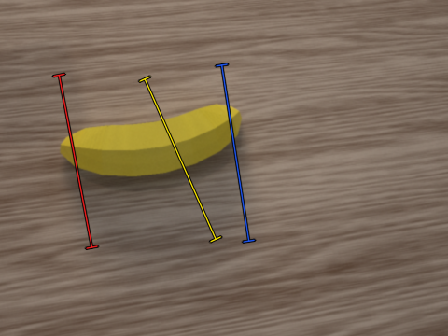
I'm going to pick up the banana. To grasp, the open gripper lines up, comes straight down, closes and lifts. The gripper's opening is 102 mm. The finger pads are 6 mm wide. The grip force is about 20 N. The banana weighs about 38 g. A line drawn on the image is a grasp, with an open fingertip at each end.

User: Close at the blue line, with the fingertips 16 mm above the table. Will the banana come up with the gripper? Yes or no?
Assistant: No
